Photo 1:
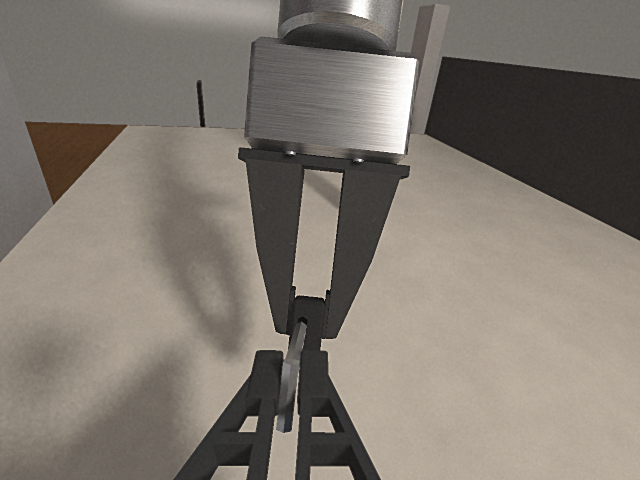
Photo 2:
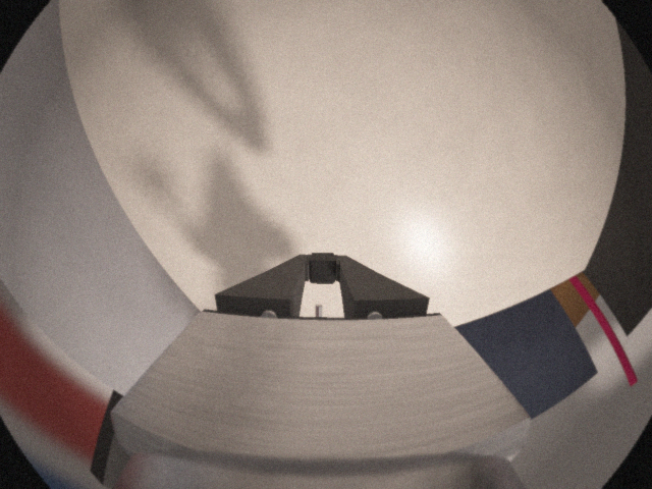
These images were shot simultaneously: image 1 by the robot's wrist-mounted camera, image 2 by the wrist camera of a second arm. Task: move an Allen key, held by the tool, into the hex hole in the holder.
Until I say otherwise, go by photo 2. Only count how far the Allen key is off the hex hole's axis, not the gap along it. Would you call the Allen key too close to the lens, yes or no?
Yes

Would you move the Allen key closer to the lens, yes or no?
No

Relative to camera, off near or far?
Near
